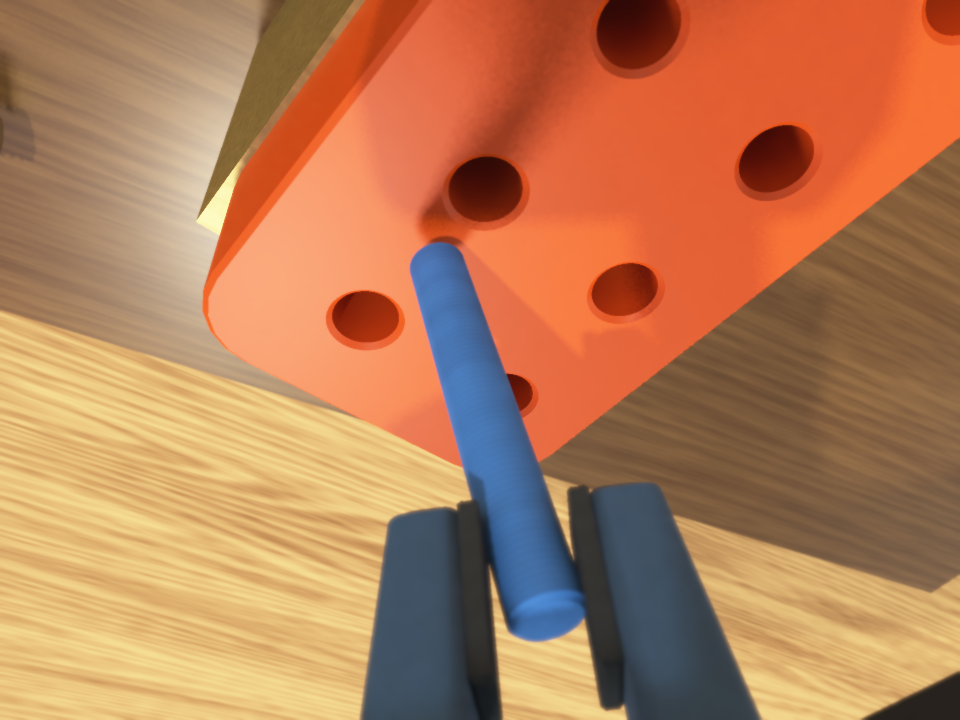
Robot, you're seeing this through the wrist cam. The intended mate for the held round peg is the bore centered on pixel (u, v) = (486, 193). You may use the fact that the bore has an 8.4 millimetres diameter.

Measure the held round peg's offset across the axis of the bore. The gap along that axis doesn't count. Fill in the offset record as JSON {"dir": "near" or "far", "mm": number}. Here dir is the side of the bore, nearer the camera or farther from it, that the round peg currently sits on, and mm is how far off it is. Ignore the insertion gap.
{"dir": "far", "mm": 6}

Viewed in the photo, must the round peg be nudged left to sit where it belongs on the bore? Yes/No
No

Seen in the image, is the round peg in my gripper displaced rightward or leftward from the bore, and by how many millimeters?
Leftward, 6 mm

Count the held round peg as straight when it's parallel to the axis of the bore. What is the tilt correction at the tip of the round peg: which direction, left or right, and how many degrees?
Right, 8.7°

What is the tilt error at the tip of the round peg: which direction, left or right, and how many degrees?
Left, 8.7°

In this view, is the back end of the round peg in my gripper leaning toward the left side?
No
